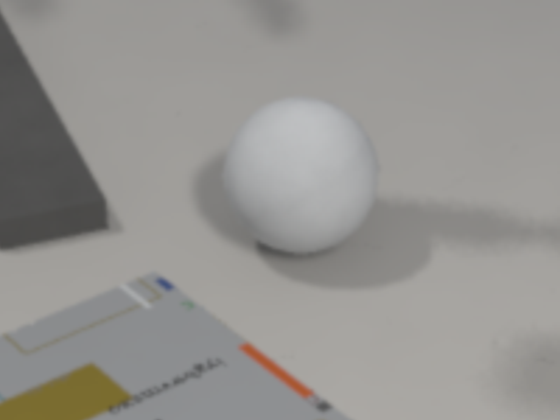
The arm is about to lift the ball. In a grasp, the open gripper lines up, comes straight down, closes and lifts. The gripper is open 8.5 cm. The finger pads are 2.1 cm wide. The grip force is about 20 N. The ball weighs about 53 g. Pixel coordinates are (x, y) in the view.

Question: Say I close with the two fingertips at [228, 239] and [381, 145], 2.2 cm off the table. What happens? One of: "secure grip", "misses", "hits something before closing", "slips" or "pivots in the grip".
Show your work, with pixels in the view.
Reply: Way in: clear.
The fingers overlap it by 3.3 cm from their tips.
Width at the pads: 5.4 cm
Once gripped, the pads press on it head-on.
Weight: about 53 g
Center of mass: [301, 175], 0.2 cm horizontally from the middle of where it's gripped
The pads can hold that.
Answer: secure grip
